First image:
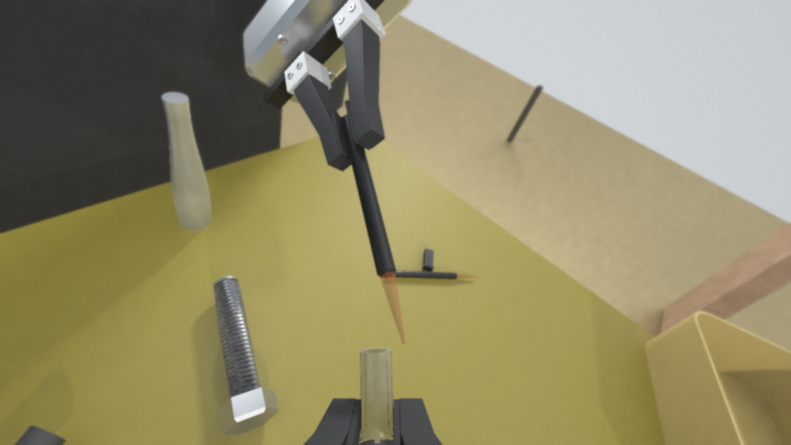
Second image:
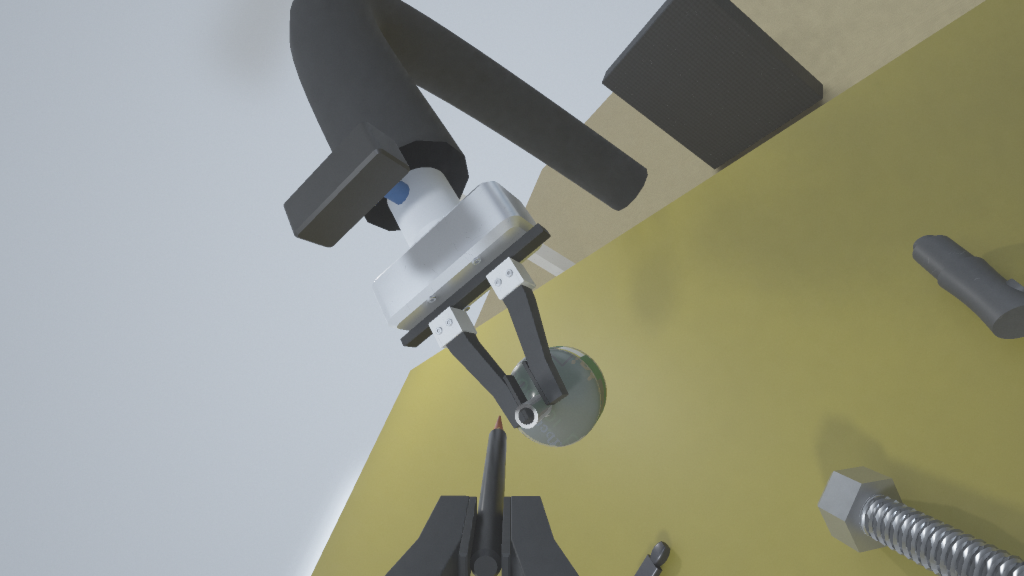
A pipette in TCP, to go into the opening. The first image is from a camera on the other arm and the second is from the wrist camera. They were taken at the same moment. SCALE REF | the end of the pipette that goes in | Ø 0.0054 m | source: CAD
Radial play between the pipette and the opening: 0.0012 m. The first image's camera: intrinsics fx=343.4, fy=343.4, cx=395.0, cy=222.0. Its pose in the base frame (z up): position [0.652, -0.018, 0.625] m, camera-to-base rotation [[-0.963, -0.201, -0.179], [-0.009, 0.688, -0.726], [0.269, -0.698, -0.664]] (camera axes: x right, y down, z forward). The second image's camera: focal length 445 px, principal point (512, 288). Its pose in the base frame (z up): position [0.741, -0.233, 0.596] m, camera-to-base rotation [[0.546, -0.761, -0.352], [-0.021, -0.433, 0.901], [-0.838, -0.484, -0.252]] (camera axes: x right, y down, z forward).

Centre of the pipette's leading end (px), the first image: (404, 343)
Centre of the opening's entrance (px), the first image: (375, 350)
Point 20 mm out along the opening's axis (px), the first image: (374, 292)
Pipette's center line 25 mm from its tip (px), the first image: (387, 274)
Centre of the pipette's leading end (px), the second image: (499, 416)
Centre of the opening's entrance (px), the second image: (526, 416)
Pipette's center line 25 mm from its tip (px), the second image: (497, 436)
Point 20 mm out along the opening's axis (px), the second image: (511, 426)
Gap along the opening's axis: 3.0 mm
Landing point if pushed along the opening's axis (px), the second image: (501, 415)
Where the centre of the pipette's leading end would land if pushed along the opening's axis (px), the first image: (404, 352)
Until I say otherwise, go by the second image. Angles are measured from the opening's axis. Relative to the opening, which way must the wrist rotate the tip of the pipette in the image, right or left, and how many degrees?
Right, 19 degrees
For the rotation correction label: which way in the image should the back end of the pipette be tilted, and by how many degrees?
Left, 19°
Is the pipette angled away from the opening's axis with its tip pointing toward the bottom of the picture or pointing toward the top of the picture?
Up
